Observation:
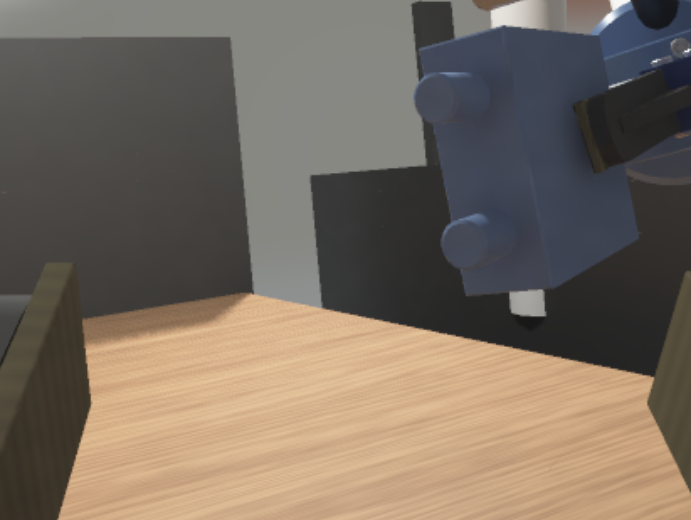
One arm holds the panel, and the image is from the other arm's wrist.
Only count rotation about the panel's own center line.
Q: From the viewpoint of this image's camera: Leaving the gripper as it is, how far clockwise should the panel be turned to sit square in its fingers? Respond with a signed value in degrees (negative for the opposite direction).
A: -5

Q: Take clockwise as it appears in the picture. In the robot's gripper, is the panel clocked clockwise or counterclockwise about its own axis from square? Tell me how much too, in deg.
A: clockwise, 5°
